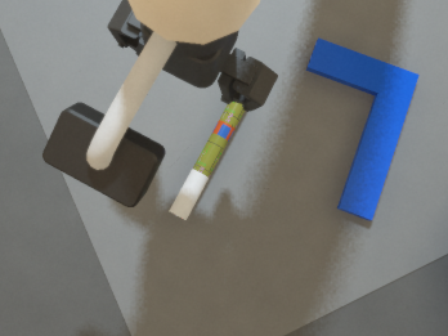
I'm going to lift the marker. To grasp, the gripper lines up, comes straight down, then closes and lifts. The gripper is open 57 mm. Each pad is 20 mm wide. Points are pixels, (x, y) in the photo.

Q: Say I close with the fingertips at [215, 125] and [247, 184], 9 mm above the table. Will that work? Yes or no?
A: No
